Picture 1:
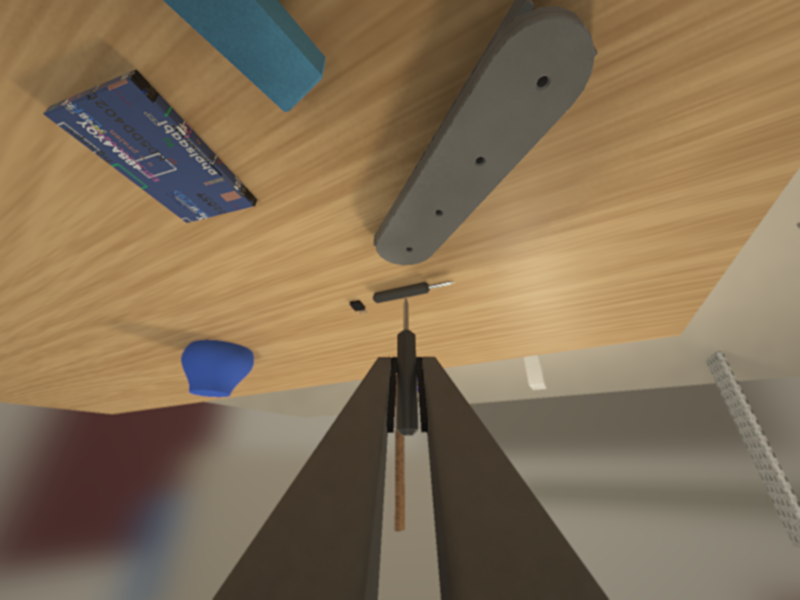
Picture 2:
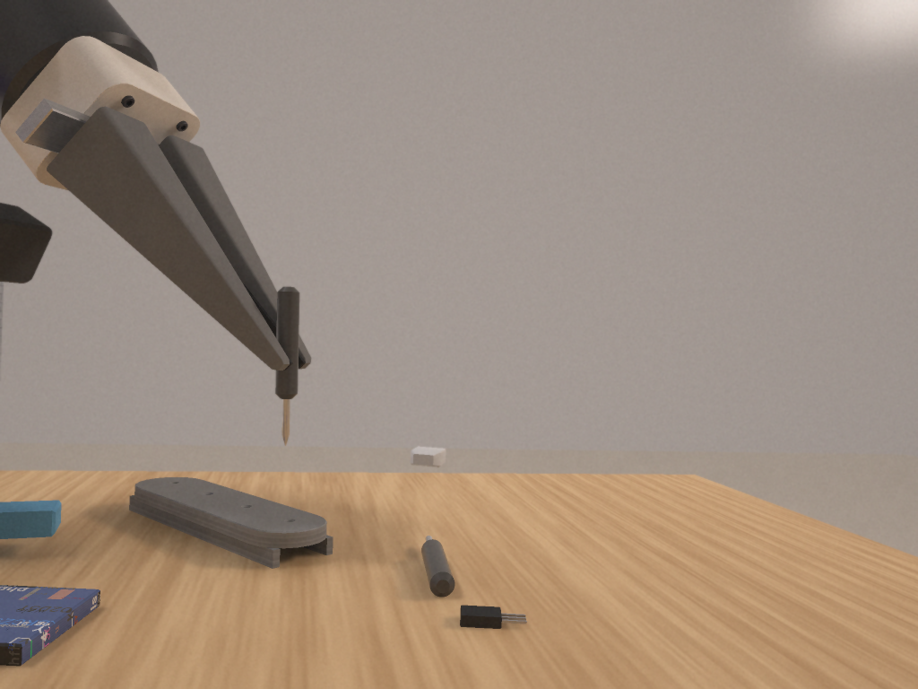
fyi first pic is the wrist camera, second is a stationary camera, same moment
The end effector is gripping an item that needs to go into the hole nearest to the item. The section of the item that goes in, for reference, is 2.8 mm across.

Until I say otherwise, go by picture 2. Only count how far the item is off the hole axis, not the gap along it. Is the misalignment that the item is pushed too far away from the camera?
No

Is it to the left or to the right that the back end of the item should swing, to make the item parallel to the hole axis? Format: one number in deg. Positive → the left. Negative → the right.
-1

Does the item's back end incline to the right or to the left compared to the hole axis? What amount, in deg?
Left, 1°
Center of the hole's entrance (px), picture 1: (409, 249)
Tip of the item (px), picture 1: (405, 296)
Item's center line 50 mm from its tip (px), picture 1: (407, 404)
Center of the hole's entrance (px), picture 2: (289, 520)
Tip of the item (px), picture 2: (285, 445)
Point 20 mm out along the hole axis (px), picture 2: (292, 469)
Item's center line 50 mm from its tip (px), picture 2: (288, 316)
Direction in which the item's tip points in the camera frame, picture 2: [-0.02, 1.00, 0.00]
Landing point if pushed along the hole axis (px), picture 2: (282, 521)
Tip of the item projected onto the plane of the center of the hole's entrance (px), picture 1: (405, 247)
